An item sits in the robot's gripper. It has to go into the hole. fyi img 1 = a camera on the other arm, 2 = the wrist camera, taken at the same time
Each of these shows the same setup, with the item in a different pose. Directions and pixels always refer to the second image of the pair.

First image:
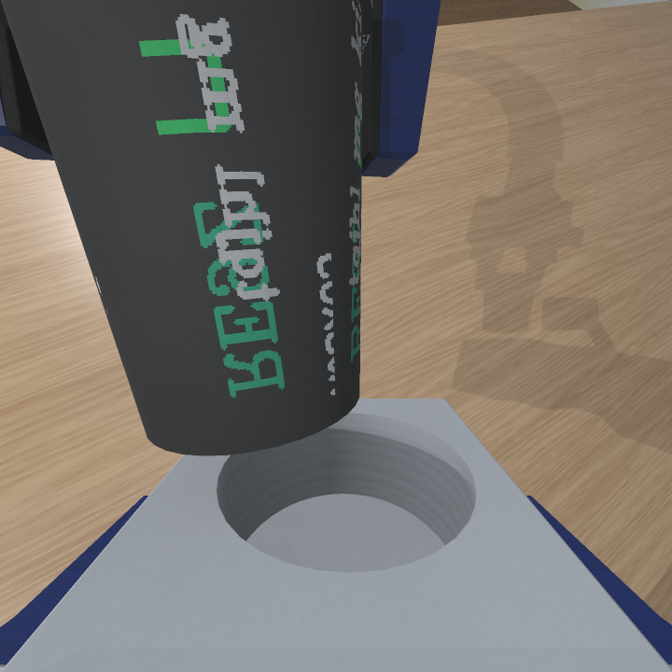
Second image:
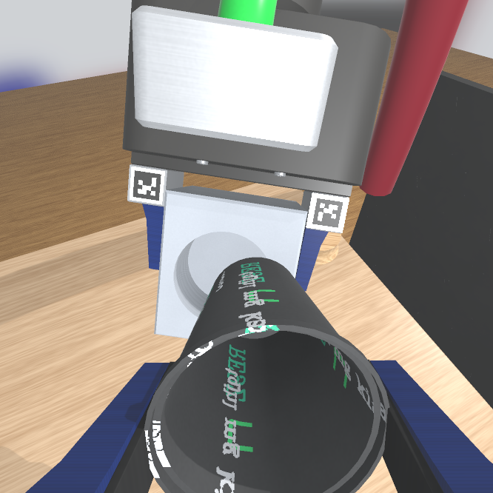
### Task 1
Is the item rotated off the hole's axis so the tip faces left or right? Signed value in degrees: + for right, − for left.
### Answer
-5.0

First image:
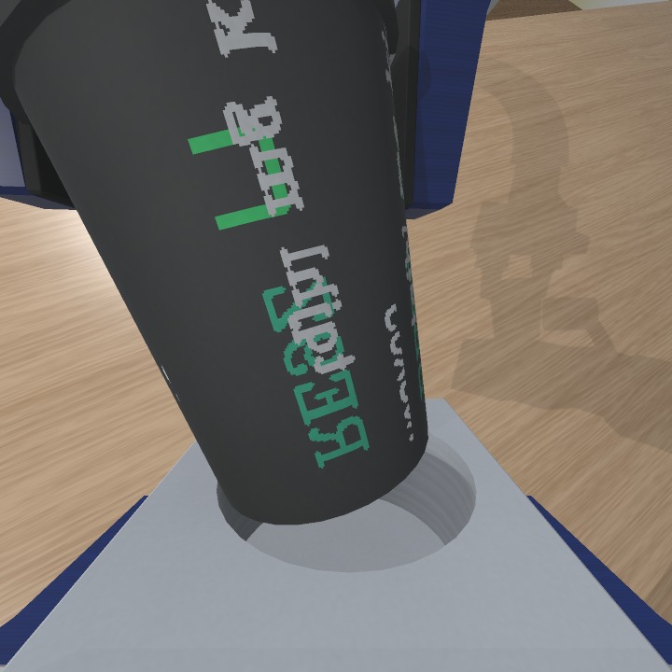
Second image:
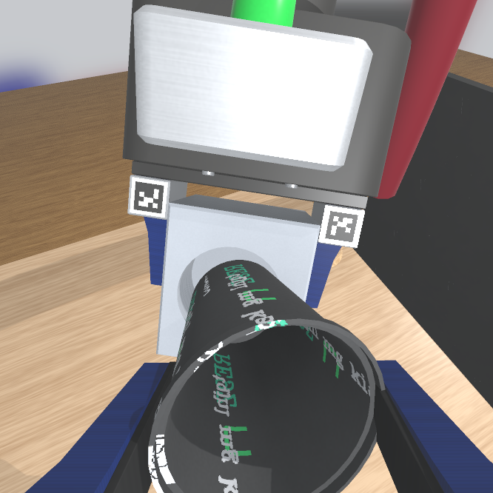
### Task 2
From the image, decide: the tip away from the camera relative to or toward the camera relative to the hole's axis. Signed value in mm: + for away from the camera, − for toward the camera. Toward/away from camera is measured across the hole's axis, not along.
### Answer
-1
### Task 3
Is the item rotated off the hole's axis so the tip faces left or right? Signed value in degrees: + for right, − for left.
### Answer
-13.6
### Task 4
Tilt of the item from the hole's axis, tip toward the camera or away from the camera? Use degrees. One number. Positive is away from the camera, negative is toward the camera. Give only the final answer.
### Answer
4.8

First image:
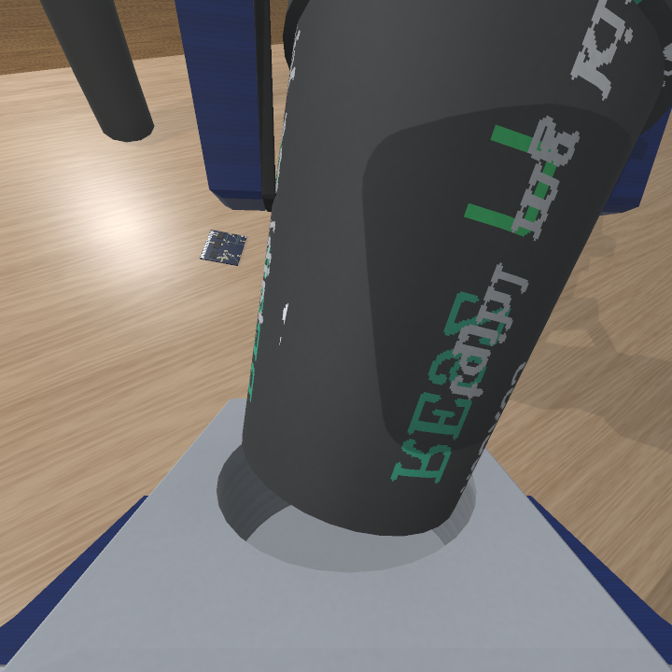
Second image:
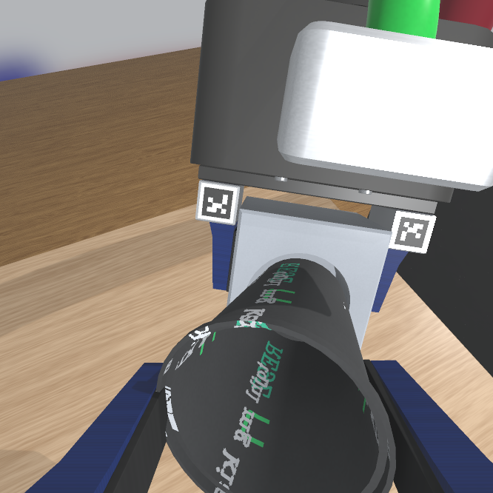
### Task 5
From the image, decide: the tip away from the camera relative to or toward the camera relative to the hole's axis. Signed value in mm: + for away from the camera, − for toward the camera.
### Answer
-3
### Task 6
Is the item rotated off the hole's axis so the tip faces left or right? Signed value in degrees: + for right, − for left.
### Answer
13.7
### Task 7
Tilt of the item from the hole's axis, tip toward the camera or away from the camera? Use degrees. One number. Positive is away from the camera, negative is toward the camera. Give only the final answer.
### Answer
5.6

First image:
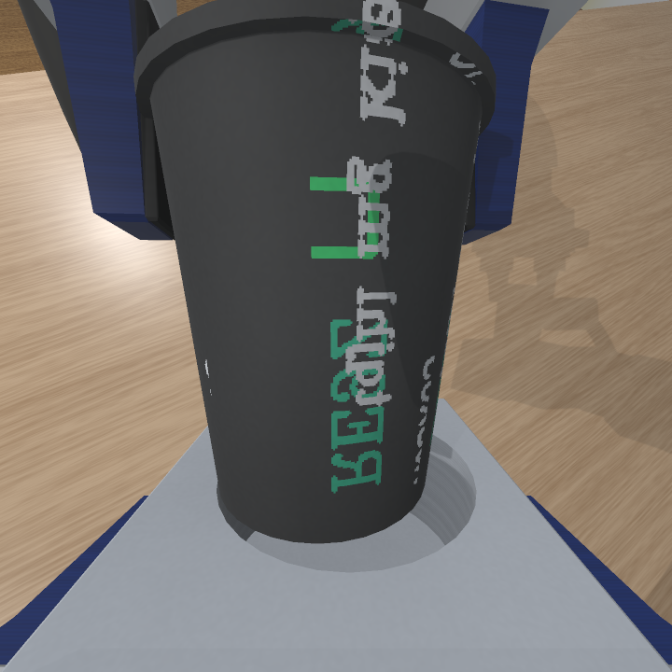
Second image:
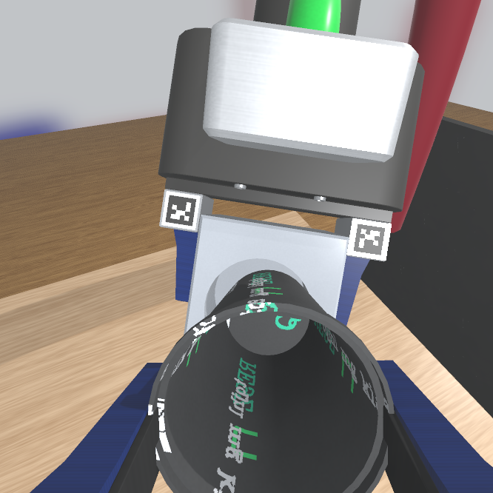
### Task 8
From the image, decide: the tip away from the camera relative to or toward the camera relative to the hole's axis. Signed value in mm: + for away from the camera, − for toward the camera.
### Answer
0
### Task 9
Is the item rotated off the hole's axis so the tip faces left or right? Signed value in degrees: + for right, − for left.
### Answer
0.0
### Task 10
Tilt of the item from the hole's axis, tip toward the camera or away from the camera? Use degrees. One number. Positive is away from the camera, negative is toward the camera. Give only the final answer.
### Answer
0.0

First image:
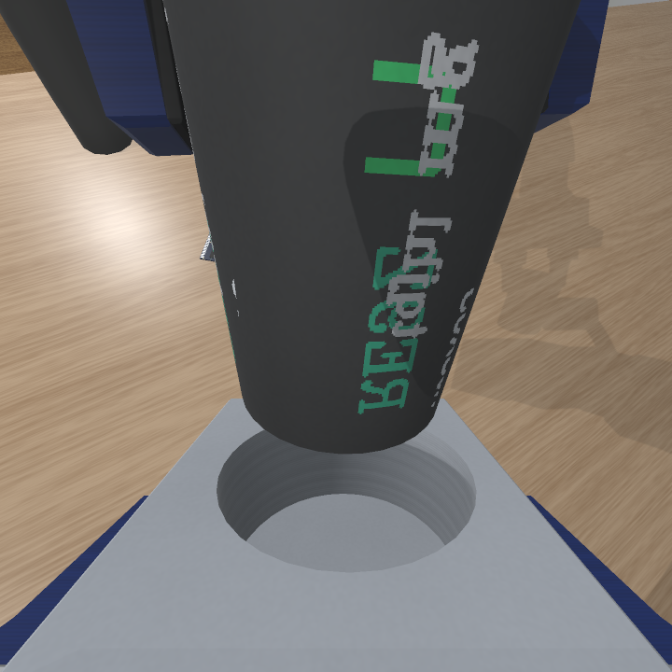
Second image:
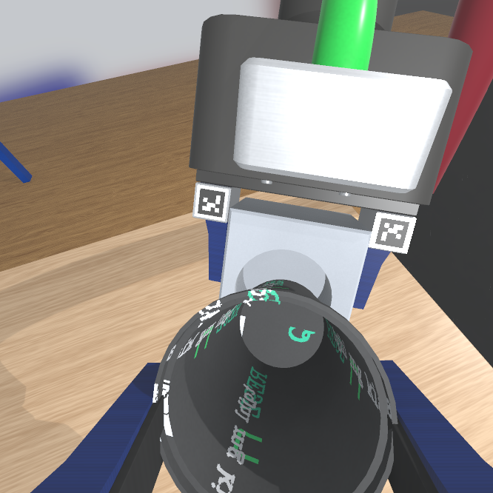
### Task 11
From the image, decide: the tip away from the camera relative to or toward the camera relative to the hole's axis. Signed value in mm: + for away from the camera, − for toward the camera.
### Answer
5
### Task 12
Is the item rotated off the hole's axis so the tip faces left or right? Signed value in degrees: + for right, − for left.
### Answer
1.5
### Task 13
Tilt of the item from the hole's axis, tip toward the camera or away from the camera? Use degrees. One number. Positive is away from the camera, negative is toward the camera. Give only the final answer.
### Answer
15.8
